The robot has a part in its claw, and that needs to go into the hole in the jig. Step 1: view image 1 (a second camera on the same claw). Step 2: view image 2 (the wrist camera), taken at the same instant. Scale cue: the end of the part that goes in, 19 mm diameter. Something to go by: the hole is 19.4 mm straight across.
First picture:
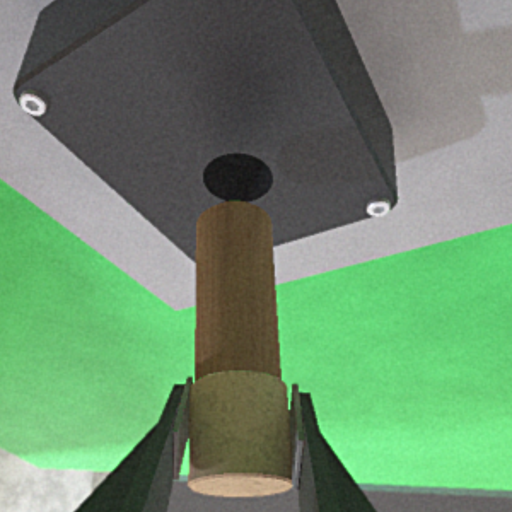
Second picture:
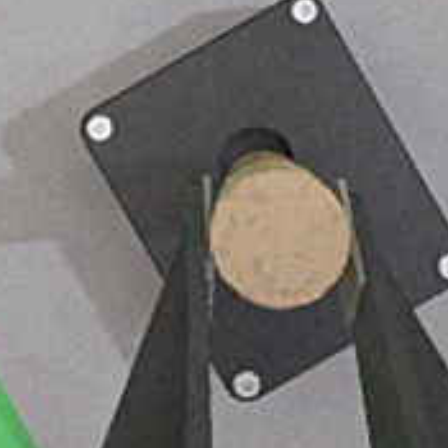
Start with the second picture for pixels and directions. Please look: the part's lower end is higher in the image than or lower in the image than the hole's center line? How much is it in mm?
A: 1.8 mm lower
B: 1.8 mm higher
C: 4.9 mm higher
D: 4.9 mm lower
D

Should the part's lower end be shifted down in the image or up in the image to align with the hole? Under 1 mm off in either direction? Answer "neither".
up

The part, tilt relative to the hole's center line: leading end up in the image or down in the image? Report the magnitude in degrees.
0 deg

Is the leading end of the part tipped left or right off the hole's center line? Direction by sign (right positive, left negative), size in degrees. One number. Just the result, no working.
5

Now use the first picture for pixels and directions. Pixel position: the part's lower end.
(233, 220)

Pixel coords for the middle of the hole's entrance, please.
(237, 179)

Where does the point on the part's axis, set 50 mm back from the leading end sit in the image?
(238, 409)

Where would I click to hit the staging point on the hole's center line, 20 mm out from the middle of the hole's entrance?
(232, 238)

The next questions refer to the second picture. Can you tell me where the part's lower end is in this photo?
(264, 191)

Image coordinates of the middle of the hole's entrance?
(256, 164)

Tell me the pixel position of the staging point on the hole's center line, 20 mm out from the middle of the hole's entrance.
(266, 171)

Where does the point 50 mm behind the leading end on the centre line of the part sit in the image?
(274, 223)

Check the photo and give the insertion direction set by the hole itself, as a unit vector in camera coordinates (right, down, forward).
[-0.01, 0.00, 1.00]

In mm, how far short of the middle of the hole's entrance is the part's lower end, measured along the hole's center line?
18.0 mm

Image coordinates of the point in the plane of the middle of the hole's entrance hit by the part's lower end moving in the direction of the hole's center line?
(255, 183)

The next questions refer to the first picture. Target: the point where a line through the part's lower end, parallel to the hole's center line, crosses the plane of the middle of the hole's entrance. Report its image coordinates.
(238, 166)

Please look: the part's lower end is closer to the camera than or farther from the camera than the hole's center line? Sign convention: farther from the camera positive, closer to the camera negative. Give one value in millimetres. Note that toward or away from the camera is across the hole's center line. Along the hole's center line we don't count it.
-4.9
